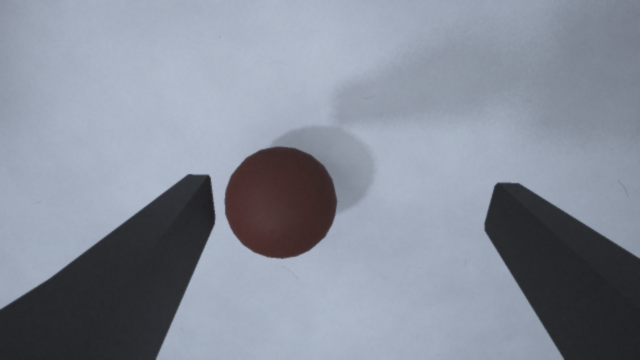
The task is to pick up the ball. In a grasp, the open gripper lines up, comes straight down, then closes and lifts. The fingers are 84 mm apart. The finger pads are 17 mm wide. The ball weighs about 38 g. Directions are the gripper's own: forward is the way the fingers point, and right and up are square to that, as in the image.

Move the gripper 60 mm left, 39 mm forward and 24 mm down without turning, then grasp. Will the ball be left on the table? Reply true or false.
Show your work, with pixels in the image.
Open fingertips: (104, 199) and (300, 204)
Their height above the table: 31 mm
Way in: a finger hits the ball at (298, 230).
Answer: true

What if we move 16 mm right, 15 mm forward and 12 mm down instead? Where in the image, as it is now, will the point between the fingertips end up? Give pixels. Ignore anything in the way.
(391, 211)

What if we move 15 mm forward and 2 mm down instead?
(349, 183)

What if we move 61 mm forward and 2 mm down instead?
(342, 138)

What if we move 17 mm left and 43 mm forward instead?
(302, 148)

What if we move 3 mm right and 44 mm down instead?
(352, 307)

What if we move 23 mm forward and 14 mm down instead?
(344, 204)

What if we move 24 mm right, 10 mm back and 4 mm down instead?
(438, 233)

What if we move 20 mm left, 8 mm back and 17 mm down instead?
(284, 261)
